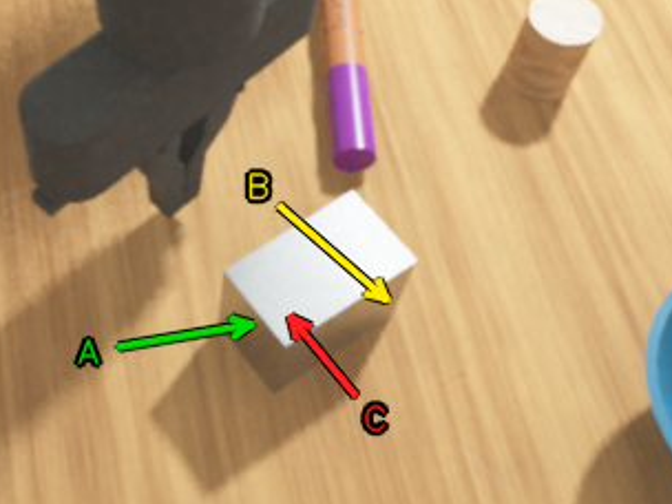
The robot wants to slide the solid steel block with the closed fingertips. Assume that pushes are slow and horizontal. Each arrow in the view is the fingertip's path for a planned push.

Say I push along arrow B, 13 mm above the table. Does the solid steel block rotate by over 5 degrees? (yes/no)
yes
